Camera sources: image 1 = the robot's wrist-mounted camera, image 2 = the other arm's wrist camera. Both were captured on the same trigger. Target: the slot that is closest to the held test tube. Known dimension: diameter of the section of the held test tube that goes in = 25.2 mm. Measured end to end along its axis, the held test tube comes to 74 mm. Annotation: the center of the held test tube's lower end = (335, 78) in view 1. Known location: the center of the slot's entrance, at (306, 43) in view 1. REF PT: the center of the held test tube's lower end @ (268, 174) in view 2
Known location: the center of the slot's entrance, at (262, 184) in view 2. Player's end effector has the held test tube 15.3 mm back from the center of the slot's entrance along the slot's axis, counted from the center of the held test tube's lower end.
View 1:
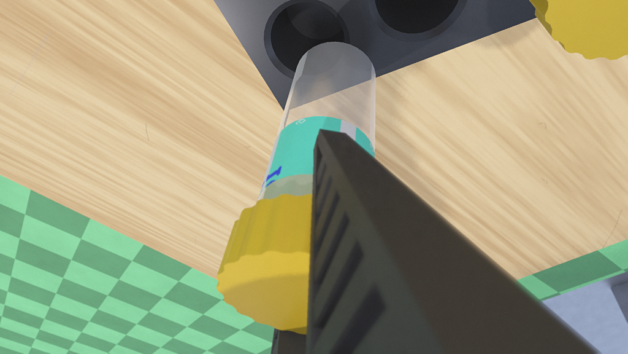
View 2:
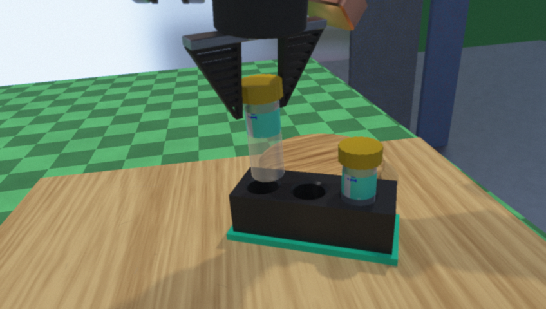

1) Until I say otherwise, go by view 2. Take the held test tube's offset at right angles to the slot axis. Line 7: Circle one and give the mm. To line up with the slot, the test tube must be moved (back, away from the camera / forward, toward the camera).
Back, away from the camera, 10.9 mm

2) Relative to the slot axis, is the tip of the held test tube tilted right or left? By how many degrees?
right, 1 degree

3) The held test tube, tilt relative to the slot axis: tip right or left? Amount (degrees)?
right, 1 degree

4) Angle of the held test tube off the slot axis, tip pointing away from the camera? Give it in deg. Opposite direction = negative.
2

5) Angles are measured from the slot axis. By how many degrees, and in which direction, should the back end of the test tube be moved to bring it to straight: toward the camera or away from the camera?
2°, away from the camera
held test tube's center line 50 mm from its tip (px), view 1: (317, 197)
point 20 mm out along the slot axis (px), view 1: (297, 72)
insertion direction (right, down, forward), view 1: [0.13, -0.69, 0.72]
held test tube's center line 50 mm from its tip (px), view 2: (262, 113)
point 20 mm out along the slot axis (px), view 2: (260, 162)
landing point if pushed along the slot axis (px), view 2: (269, 191)
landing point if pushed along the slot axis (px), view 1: (339, 56)

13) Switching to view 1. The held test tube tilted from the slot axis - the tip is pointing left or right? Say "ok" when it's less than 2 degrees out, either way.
ok

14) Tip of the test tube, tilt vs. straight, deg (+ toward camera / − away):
2°

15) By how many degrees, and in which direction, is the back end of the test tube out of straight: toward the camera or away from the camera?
2°, away from the camera

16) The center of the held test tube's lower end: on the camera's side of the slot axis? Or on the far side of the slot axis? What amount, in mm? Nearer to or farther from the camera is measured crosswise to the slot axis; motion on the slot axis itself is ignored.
far side, 1.2 mm

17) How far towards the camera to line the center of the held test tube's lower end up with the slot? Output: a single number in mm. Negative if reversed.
1.2
